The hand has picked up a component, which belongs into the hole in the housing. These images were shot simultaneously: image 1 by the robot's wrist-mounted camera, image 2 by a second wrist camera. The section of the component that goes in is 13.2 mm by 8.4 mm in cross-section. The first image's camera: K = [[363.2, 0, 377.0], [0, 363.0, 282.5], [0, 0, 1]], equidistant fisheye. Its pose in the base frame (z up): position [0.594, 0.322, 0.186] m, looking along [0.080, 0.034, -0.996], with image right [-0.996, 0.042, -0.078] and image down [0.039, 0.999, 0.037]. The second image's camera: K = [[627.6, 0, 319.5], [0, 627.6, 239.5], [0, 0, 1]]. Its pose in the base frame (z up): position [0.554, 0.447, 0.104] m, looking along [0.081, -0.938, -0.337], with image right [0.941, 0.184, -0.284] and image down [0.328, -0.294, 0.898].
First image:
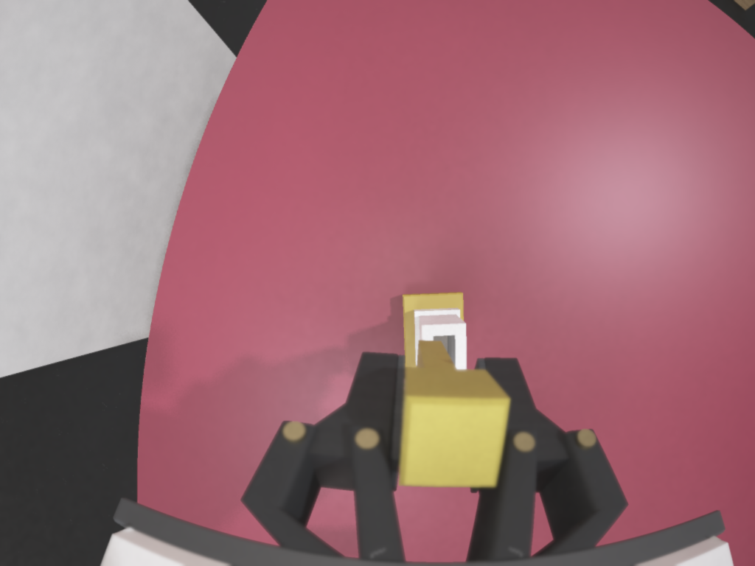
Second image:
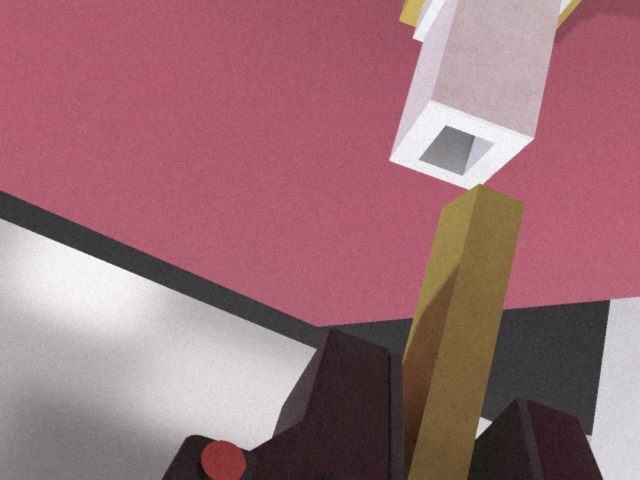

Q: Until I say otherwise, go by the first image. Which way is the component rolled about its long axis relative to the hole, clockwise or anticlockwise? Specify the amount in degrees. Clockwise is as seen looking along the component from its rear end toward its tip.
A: 5° clockwise
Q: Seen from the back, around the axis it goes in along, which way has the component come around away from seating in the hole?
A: Clockwise
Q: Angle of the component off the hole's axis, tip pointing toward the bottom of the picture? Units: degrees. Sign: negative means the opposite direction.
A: 1
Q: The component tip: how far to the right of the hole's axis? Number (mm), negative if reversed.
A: -6.7
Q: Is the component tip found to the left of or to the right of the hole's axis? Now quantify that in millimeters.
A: 6.7 mm left
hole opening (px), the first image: (444, 352)
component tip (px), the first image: (428, 357)
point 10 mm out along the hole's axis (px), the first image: (447, 358)
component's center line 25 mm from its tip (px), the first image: (433, 376)
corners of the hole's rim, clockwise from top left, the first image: (433, 335), (455, 334), (455, 368), (433, 369)
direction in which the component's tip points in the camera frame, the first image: [0.07, -0.02, 1.00]
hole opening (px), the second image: (454, 152)
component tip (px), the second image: (481, 205)
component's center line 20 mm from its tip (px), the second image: (455, 317)
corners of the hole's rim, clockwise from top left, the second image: (445, 124), (496, 143), (462, 176), (417, 159)
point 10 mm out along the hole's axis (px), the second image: (442, 203)
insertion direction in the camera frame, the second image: [0.28, -0.90, 0.34]
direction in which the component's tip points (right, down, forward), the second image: [0.29, -0.90, 0.32]
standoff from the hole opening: 7.9 mm
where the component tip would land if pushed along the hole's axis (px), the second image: (490, 165)
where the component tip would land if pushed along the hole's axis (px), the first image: (427, 353)
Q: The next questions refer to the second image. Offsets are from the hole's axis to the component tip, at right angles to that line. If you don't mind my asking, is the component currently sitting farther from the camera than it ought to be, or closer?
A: farther
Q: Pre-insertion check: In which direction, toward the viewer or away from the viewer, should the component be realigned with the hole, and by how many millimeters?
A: Toward the viewer, 2.0 mm
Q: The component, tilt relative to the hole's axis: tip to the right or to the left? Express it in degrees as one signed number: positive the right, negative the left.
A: 1
